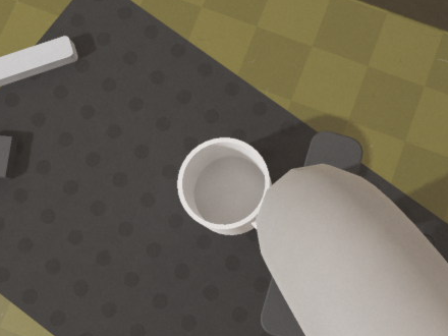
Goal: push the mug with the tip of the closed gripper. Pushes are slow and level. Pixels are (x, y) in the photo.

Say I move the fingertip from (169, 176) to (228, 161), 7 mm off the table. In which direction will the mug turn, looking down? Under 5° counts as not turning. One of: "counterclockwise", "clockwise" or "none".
clockwise
